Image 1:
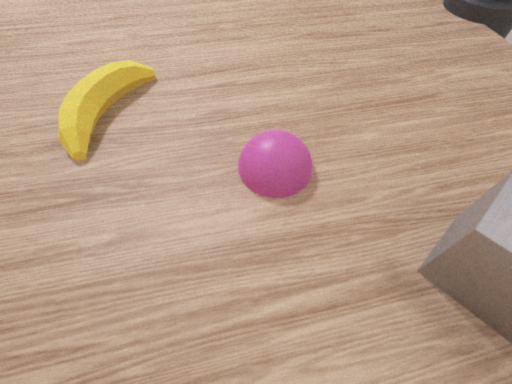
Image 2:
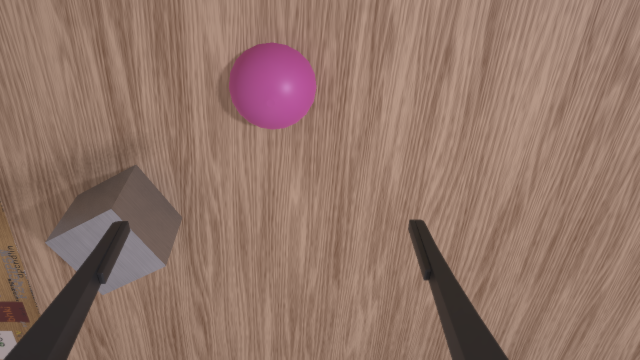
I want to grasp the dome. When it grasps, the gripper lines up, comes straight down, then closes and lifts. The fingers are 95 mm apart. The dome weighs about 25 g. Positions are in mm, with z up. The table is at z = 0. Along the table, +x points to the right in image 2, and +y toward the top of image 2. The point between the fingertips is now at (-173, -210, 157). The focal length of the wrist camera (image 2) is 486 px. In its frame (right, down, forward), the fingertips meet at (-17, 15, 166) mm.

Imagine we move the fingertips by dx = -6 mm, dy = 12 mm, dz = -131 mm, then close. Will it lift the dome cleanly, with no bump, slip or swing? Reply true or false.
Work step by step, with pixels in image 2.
Open fingertips: (184, 62) and (355, 64)
Their height above the table: 26 mm
Way in: clear.
Between the pads: nothing. They close 10 mm short of it.
Answer: false
